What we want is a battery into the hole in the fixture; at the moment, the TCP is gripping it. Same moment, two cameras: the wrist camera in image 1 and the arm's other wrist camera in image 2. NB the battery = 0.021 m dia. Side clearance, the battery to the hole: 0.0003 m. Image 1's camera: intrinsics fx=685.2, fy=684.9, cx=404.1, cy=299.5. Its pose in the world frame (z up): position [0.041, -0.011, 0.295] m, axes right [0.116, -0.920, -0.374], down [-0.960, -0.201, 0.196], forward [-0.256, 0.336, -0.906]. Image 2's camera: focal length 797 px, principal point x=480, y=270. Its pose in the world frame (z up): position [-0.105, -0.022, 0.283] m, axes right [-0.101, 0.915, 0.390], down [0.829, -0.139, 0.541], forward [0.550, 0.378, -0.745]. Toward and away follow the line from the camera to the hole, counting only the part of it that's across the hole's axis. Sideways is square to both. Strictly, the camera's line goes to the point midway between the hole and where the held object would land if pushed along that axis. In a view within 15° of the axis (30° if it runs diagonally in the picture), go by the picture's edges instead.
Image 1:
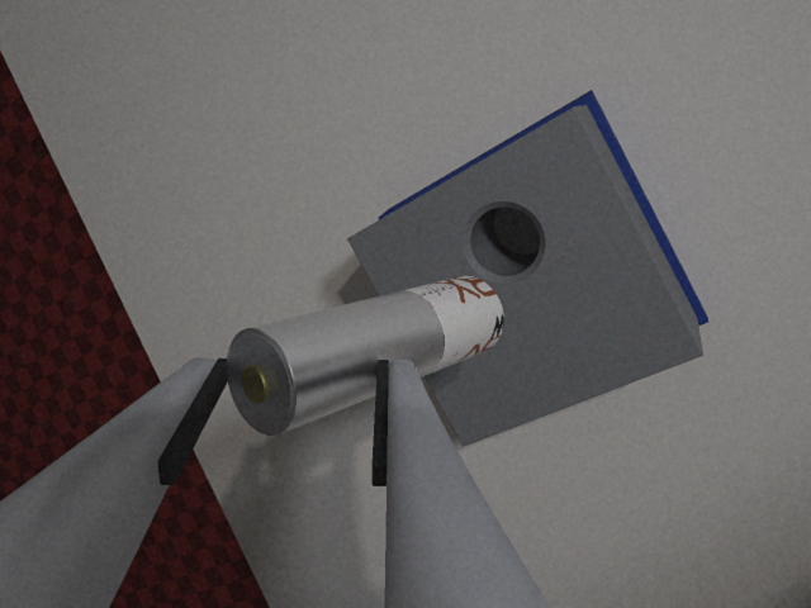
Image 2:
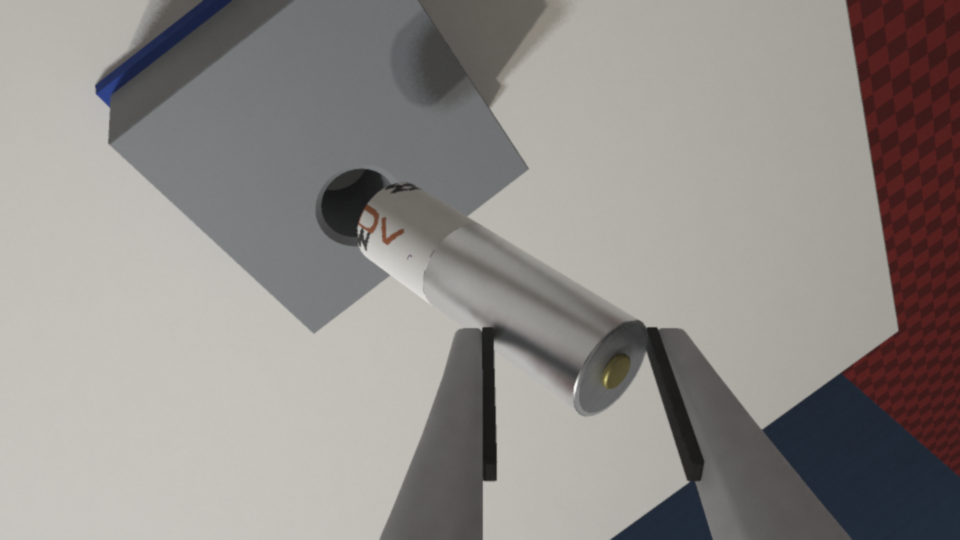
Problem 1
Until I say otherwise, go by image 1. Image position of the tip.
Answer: x=470, y=314
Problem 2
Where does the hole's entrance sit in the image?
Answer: x=503, y=243
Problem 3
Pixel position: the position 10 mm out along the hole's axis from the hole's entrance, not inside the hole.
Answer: x=496, y=249
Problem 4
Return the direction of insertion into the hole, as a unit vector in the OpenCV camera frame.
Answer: [0.34, -0.27, 0.90]
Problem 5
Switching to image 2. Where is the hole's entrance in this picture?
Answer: x=360, y=206
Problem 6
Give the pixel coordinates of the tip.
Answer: x=392, y=222
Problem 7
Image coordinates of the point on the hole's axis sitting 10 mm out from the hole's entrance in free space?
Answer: x=368, y=222
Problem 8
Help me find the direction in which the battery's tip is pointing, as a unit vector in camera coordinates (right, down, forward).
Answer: [-0.66, -0.43, 0.62]
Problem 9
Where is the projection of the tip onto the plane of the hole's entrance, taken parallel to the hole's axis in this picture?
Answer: x=359, y=166
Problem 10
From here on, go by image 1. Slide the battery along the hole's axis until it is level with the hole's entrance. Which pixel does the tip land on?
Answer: x=498, y=282
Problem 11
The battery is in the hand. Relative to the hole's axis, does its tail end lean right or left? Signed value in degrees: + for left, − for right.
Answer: 21
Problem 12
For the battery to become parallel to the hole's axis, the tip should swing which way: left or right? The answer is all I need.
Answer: Left
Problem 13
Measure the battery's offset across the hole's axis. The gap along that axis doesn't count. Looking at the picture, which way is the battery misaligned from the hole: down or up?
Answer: Down
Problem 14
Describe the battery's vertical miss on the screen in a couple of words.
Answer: Too far down
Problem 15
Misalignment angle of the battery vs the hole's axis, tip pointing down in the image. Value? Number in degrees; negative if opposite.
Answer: 3
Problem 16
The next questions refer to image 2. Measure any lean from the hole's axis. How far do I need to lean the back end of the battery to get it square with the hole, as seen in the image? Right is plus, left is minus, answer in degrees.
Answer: -18°
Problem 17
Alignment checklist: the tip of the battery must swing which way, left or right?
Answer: right
